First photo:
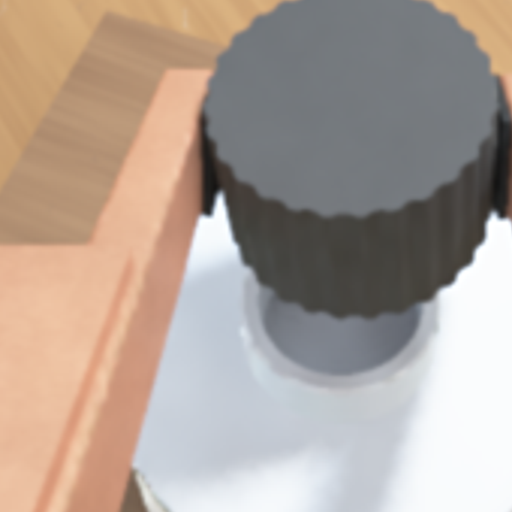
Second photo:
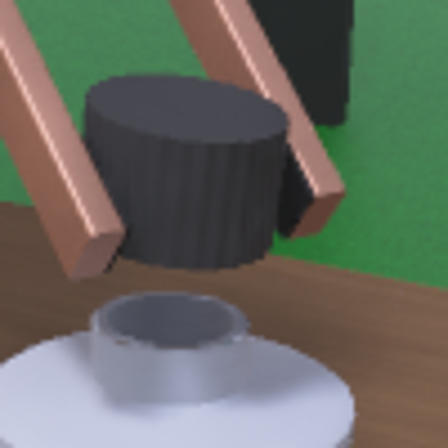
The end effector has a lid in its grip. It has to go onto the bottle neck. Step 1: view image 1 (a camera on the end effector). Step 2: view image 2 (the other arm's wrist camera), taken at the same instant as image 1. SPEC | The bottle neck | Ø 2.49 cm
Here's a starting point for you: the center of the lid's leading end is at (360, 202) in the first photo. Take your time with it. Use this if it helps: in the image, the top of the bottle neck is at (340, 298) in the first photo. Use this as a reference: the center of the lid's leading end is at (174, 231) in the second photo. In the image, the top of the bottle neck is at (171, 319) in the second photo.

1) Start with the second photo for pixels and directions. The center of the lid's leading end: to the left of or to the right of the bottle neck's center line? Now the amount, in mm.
0.1 mm right
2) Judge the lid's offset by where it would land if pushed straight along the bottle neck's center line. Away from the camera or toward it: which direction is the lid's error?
Toward the camera.
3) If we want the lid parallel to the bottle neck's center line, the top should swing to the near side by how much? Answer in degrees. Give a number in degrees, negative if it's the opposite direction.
-1
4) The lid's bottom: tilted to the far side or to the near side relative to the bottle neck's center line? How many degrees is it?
1° to the far side
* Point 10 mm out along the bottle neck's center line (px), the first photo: (340, 258)
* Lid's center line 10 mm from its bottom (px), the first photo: (355, 150)
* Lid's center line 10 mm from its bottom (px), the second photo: (181, 169)
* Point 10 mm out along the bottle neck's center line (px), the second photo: (172, 260)
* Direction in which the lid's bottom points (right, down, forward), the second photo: [-0.15, 0.86, 0.48]
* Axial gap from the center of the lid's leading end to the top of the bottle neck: 16.4 mm
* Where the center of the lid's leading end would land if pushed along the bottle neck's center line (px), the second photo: (171, 330)
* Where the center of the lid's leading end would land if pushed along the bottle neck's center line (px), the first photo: (358, 271)
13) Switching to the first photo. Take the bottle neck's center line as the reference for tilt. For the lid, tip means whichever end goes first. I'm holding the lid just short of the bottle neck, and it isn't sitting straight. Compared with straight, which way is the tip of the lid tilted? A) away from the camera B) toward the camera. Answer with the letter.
B
